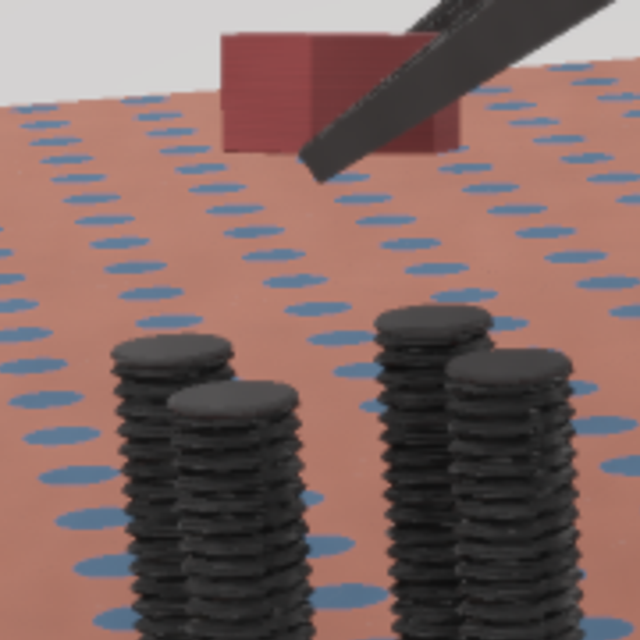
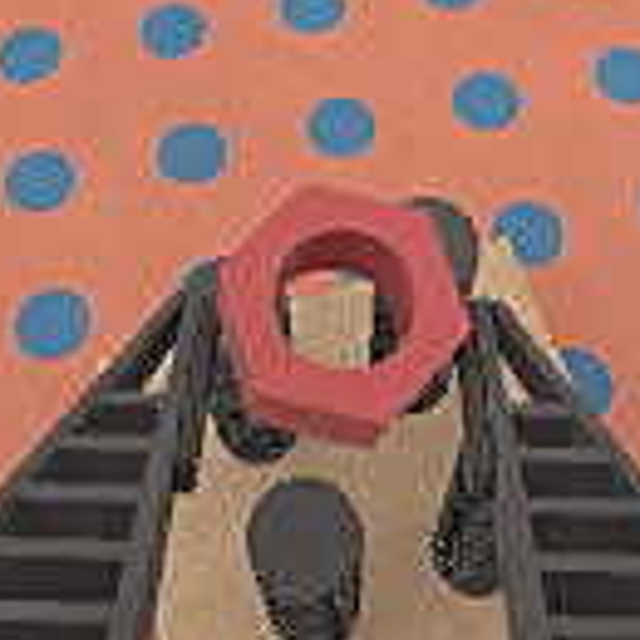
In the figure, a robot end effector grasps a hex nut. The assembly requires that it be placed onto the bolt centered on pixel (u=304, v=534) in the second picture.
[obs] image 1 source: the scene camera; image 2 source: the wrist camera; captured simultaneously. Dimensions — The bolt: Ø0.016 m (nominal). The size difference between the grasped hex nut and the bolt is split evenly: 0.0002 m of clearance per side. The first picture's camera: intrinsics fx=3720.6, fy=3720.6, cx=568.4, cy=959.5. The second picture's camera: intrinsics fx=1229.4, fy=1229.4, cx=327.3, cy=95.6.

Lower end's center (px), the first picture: (342, 151)
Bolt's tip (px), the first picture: (508, 360)
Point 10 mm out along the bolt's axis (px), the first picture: (504, 278)
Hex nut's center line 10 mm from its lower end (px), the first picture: (341, 64)
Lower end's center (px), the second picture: (331, 333)
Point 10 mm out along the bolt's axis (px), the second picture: (301, 517)
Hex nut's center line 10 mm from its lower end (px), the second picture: (341, 307)
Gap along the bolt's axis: 25.4 mm
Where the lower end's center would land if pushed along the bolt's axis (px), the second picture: (333, 396)
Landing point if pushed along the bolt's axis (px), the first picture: (356, 361)
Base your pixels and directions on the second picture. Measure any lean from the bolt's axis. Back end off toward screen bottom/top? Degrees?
Toward screen bottom, 3°
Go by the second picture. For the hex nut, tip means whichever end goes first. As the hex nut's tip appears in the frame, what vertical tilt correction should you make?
Tip tilted down
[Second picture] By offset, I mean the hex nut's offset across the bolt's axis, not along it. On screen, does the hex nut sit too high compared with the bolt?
Yes
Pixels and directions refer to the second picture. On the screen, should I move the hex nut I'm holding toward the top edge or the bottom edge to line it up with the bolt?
bottom
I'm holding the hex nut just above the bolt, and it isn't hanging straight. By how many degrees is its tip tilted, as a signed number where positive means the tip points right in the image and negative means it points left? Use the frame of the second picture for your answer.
-7°
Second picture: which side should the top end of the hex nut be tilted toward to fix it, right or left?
left
